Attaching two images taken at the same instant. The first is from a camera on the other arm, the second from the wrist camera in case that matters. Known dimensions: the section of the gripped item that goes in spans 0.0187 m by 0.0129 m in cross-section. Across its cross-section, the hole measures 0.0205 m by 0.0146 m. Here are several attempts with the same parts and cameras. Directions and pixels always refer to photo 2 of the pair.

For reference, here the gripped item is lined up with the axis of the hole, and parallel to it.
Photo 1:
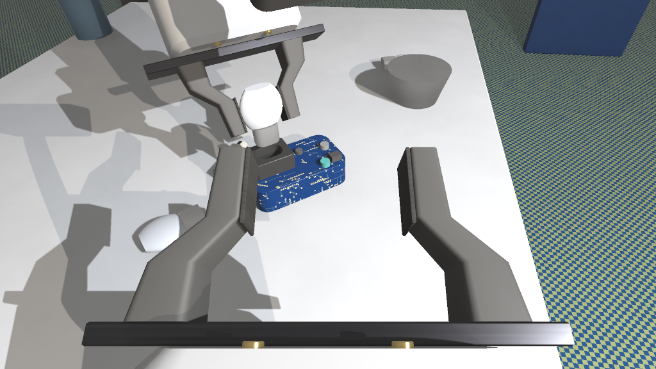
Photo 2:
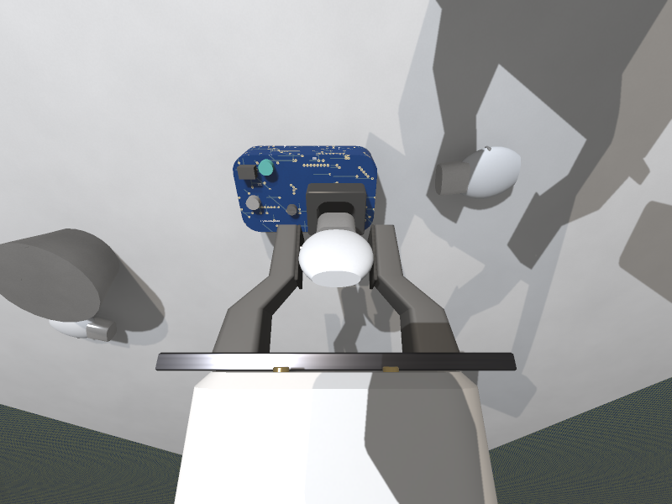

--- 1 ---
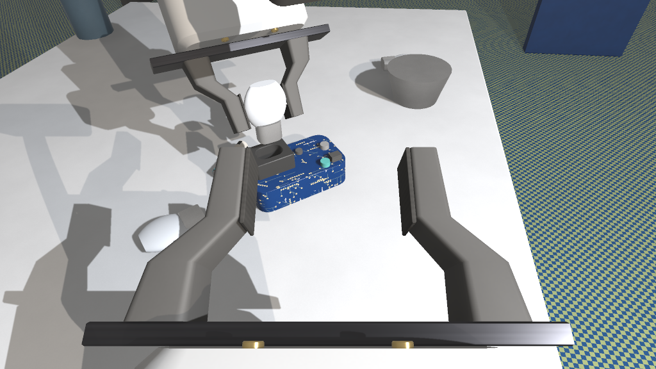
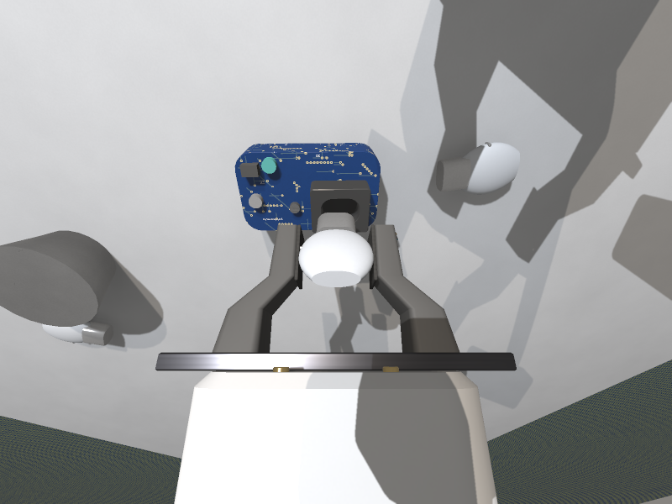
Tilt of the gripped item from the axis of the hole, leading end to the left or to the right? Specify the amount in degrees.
Right, 2 degrees
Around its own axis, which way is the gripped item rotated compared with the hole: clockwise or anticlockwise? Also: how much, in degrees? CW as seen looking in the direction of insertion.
0 degrees
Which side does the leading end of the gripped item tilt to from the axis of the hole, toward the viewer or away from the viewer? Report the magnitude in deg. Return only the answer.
0 degrees
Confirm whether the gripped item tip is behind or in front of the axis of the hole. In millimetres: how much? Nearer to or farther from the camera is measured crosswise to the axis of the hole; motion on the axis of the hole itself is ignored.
Behind, 1 mm
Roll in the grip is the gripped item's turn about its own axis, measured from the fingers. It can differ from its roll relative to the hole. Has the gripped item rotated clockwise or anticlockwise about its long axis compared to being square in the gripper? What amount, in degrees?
0 degrees
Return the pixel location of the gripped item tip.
(336, 223)
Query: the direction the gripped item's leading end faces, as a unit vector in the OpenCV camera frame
[0.00, -0.55, 0.84]

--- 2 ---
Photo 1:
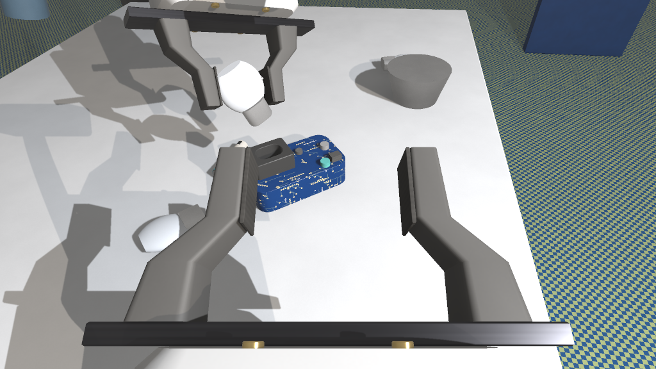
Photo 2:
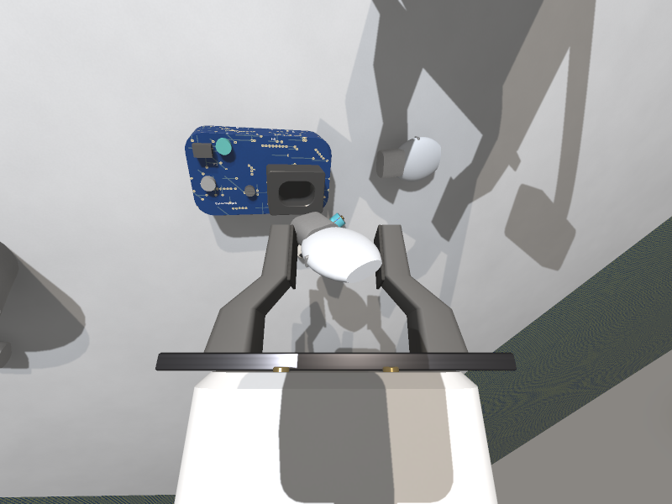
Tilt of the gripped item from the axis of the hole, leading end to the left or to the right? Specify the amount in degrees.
Left, 19 degrees
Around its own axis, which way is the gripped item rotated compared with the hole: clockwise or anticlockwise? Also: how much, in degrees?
Anticlockwise, 5 degrees
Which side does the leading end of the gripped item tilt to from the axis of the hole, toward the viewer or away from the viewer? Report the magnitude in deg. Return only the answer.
Toward, 7 degrees
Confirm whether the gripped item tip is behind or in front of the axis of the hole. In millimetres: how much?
Behind, 5 mm
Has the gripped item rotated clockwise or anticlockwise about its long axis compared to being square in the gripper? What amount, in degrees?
Clockwise, 1 degree
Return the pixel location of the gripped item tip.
(306, 225)
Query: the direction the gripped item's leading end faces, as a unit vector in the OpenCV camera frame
[-0.58, -0.46, 0.67]

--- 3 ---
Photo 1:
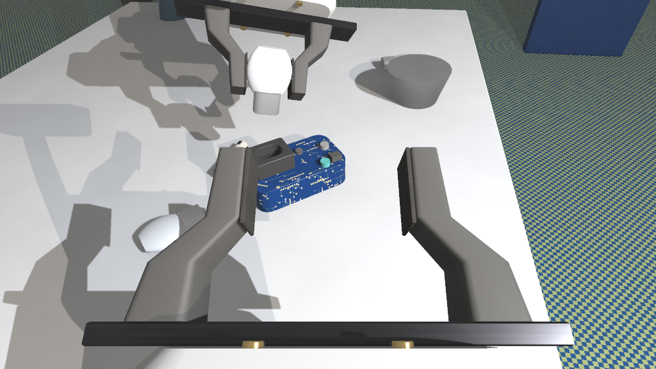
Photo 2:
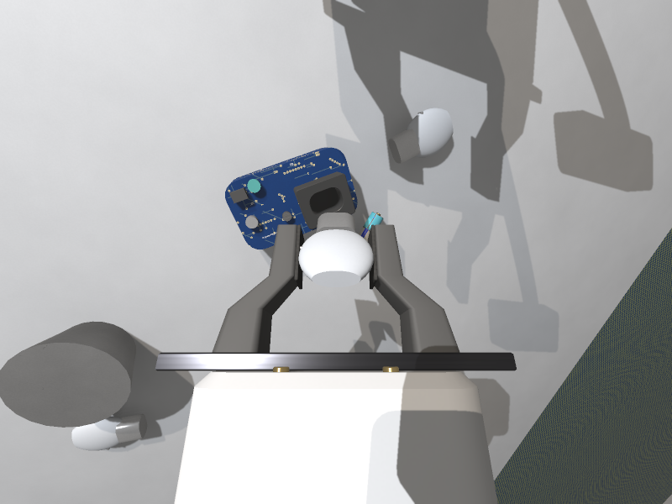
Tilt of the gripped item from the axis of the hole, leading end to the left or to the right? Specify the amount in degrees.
Right, 14 degrees
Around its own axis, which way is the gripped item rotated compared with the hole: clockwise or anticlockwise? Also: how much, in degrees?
Clockwise, 16 degrees
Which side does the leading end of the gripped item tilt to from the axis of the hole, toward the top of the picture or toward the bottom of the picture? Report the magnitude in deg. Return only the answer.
Up, 12 degrees
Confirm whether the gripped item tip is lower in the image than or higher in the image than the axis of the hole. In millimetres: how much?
Lower, 5 mm
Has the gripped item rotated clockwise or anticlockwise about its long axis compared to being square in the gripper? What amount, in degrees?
0 degrees
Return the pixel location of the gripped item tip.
(336, 223)
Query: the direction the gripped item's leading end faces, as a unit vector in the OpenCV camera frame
[0.00, -0.55, 0.84]
